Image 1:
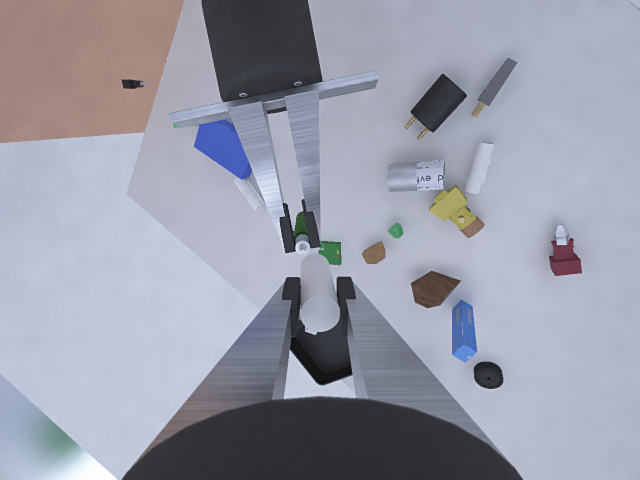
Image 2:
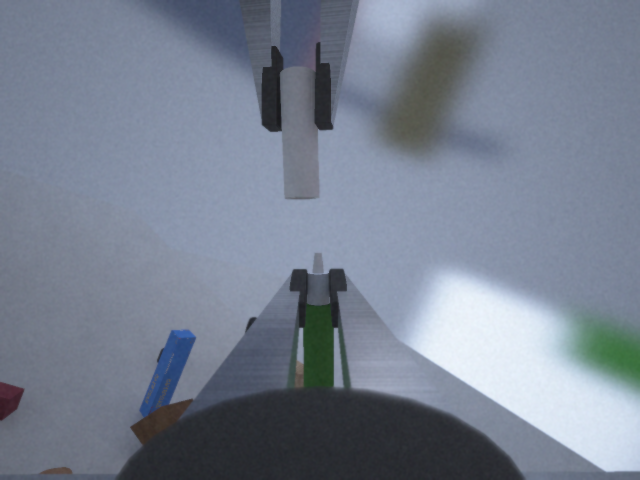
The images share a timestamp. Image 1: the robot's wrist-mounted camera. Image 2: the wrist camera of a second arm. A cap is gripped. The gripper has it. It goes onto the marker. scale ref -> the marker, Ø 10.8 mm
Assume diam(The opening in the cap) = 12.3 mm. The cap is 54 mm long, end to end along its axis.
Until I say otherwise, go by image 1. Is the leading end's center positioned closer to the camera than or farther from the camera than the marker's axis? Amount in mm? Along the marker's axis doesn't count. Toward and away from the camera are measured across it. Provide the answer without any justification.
farther, 0.5 mm
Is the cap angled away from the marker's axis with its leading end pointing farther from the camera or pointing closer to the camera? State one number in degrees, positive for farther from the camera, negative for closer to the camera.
0.9
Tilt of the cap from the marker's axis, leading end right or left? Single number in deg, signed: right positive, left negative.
-1.2
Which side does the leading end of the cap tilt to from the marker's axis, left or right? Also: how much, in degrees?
left, 1.2°
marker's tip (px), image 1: (302, 252)
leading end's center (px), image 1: (314, 267)
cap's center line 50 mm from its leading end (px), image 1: (319, 309)
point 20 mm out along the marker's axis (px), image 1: (301, 263)
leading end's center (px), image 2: (302, 198)
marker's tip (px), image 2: (318, 252)
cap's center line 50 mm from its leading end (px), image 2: (298, 83)
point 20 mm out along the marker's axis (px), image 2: (317, 208)
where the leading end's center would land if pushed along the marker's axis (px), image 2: (302, 252)
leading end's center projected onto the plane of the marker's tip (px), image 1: (314, 252)
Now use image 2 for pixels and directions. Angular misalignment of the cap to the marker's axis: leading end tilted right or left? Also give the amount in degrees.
right, 1.3°
